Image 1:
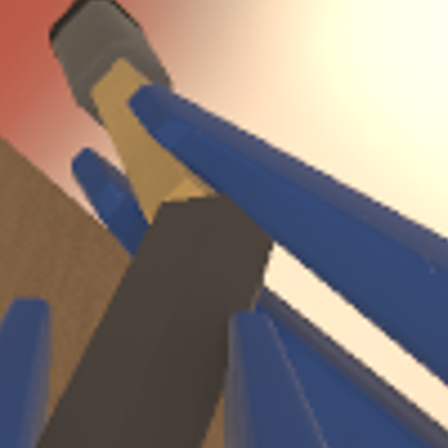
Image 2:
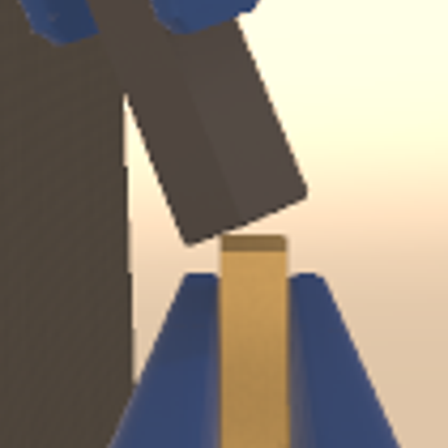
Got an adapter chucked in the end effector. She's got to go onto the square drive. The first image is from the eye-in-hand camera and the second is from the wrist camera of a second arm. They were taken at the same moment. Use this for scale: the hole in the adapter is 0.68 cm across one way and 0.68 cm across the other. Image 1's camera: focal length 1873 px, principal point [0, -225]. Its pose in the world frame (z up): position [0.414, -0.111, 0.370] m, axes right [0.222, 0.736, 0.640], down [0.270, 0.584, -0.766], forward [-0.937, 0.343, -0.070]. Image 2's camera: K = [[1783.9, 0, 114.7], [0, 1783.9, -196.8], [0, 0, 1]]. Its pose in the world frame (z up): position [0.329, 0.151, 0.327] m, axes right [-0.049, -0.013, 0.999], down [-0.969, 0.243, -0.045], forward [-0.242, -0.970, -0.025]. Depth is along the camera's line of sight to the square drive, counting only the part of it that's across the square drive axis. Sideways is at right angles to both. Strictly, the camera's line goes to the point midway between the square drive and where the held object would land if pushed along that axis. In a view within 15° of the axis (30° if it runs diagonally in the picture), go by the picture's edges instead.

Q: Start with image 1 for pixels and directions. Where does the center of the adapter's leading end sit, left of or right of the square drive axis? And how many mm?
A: 0.6 mm right
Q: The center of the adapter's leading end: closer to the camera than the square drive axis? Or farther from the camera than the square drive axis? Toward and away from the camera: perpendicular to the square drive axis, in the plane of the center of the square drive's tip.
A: Farther
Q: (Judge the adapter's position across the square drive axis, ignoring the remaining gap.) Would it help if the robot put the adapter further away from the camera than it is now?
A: No
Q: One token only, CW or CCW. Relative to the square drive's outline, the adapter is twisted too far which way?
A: CCW
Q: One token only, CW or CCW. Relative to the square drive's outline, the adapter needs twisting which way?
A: CW
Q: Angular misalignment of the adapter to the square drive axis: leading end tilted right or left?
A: Right
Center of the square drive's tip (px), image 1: [188, 218]
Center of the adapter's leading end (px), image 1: [210, 249]
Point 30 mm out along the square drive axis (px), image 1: [244, 331]
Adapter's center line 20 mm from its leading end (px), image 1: [163, 353]
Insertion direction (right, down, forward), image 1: [-0.07, -0.10, 0.99]
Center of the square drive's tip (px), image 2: [253, 243]
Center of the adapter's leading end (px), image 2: [248, 220]
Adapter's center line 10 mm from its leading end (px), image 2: [207, 118]
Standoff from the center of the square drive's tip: 2.9 mm
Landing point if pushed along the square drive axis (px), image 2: [248, 251]
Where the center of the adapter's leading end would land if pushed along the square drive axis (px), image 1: [205, 239]
